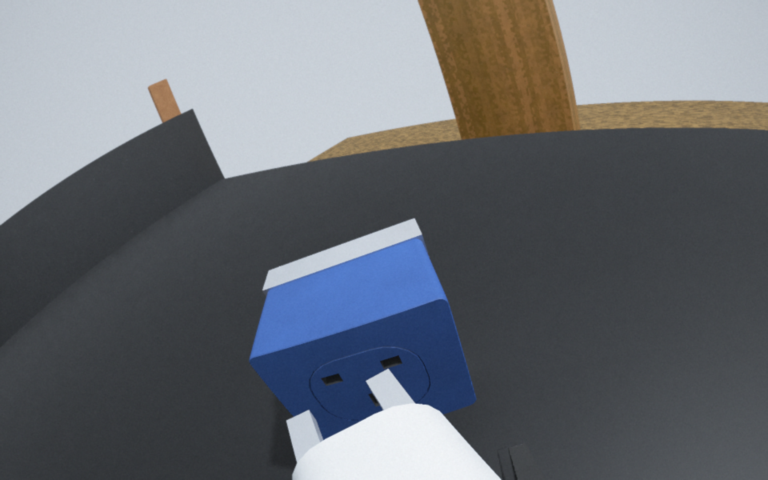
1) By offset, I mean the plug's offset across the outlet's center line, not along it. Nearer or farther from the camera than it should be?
nearer
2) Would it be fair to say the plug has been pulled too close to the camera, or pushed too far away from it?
pulled
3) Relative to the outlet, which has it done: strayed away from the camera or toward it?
toward
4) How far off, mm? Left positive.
6 mm
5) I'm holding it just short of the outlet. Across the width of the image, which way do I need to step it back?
To the right.
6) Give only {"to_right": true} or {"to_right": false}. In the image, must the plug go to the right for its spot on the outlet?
{"to_right": true}
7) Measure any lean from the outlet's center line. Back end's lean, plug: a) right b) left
a
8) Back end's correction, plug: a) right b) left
b
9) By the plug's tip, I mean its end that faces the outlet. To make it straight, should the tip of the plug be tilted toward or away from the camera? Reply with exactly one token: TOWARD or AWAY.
TOWARD
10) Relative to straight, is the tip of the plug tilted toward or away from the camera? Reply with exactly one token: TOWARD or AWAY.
AWAY
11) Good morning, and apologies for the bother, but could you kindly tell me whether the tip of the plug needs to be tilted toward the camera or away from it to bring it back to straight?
Toward
